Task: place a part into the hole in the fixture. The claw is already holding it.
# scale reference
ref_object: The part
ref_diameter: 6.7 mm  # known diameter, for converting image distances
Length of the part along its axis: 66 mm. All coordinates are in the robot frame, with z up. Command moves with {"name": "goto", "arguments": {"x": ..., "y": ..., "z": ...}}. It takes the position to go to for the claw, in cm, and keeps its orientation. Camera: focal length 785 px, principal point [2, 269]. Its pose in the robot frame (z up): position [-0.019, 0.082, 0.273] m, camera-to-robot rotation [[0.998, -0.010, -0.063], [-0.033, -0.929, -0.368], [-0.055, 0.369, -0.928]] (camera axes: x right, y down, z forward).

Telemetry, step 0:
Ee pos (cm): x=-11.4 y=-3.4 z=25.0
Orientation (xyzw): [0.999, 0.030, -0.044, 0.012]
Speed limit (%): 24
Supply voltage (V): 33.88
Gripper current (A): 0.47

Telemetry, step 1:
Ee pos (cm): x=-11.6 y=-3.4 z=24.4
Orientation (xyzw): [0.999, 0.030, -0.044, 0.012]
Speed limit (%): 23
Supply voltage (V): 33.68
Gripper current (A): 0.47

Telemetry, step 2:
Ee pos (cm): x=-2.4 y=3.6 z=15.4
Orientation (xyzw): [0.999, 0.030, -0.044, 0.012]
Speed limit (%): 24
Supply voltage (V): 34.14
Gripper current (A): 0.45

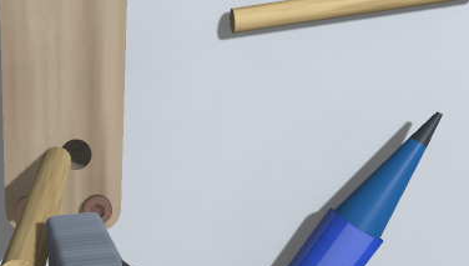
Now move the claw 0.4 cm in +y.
{"name": "goto", "arguments": {"x": -2.4, "y": 4.0, "z": 15.4}}
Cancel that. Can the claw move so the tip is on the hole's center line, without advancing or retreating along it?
{"name": "goto", "arguments": {"x": -2.0, "y": 3.7, "z": 15.4}}
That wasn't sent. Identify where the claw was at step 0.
x=-11.4 y=-3.4 z=25.0
